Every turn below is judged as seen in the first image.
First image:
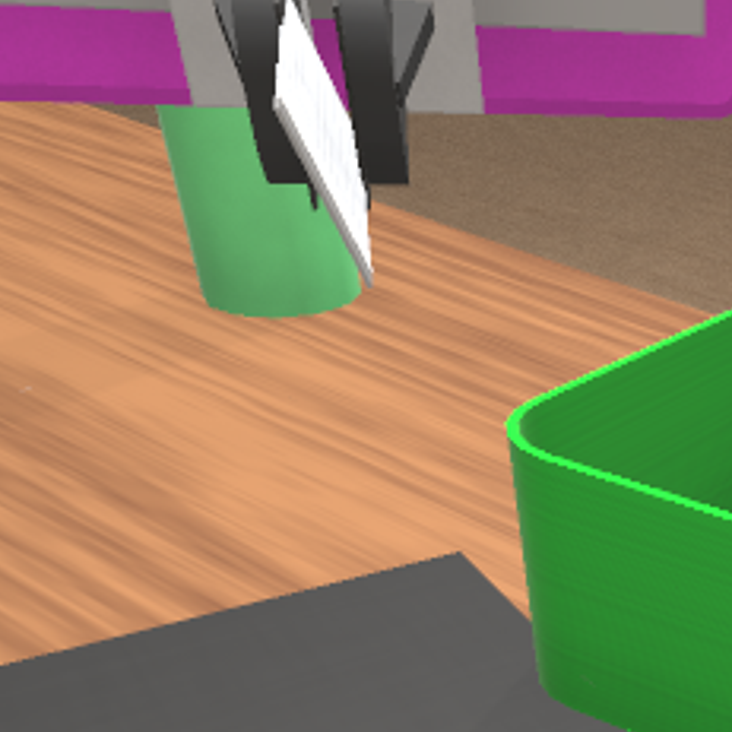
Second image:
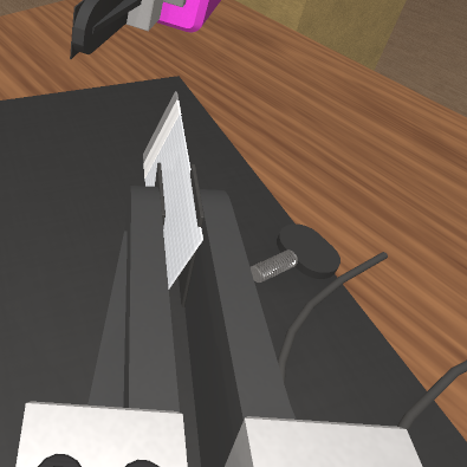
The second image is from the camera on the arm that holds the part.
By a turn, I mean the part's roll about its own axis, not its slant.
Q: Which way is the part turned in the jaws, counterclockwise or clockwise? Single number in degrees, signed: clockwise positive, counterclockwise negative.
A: -18
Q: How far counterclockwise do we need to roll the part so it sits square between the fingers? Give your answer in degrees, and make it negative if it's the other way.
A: -18
